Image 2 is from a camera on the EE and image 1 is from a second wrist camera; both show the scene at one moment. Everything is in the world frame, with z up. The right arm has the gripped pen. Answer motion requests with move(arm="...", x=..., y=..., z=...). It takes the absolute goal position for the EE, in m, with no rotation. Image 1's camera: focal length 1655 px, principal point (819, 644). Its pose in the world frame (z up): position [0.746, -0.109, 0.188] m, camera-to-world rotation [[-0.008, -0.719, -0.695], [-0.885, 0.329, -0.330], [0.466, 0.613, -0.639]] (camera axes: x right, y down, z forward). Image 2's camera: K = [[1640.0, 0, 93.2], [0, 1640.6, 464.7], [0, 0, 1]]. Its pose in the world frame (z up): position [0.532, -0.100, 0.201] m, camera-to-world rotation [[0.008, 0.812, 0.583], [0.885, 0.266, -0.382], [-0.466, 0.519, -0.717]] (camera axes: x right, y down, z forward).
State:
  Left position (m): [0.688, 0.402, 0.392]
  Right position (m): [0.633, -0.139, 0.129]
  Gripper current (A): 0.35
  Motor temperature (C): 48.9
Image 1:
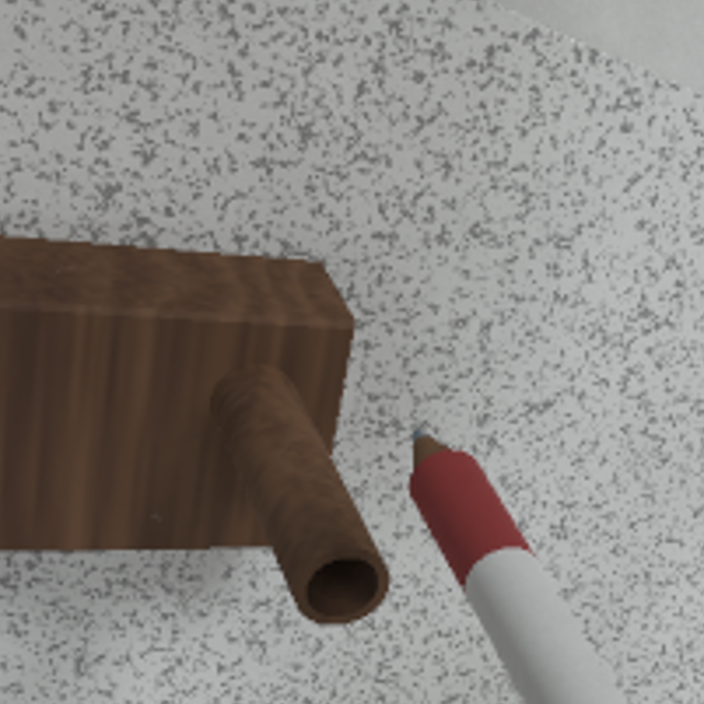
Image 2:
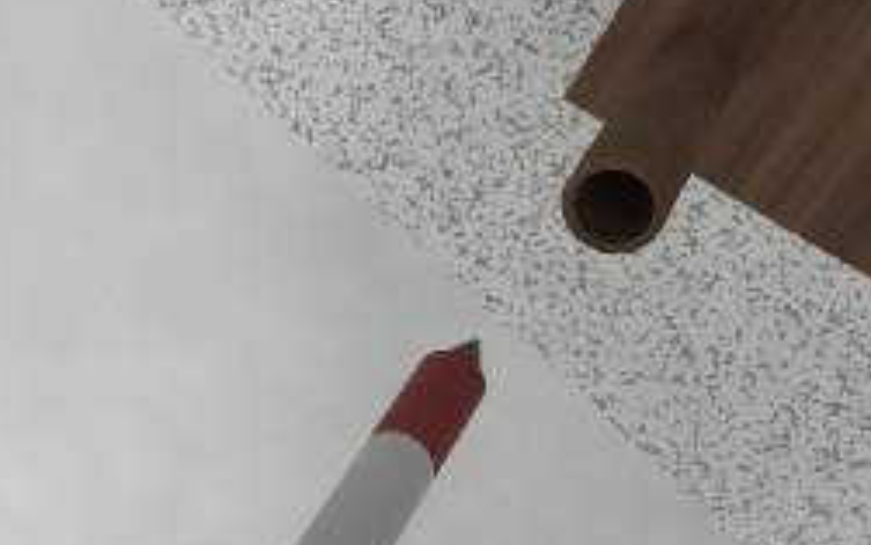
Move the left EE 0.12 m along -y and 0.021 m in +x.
move(arm="left", x=0.709, y=0.282, z=0.392)
